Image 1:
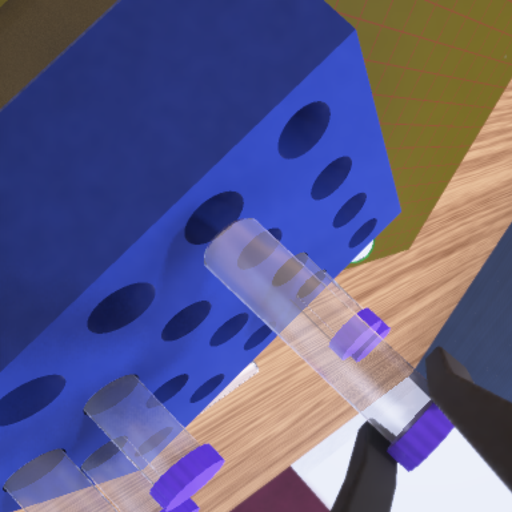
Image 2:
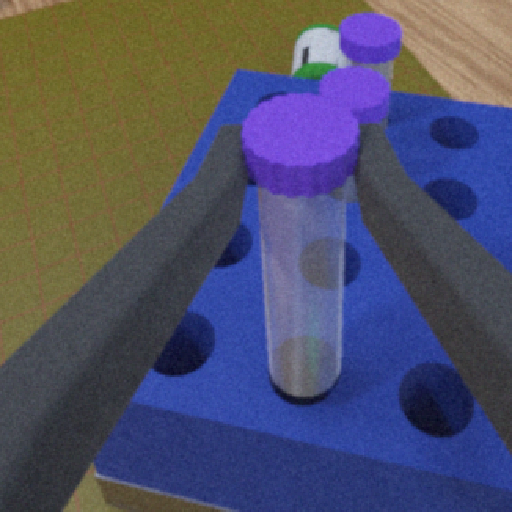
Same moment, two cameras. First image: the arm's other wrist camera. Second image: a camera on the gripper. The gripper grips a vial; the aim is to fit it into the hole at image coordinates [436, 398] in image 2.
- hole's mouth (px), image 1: [123, 308]
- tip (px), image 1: [229, 241]
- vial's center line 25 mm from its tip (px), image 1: [295, 304]
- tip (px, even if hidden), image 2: [305, 364]
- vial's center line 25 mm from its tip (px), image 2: [303, 300]
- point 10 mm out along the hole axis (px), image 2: [440, 376]
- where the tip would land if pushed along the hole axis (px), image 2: [305, 385]
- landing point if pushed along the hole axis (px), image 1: [205, 217]

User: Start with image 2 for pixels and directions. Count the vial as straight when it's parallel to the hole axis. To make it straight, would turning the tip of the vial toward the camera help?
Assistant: No

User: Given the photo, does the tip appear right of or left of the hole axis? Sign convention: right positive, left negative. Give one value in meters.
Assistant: -0.0342

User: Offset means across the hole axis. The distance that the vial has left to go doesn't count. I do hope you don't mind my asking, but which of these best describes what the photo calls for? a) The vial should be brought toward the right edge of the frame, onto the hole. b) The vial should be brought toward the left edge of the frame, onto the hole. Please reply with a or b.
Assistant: a

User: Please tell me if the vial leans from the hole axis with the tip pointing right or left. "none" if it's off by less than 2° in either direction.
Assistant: none

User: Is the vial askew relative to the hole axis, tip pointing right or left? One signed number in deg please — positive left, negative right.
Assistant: -1.2

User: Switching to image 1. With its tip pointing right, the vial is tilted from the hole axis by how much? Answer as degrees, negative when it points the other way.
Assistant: -1.7

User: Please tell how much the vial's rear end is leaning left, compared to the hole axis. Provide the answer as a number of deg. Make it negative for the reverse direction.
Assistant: -1.7
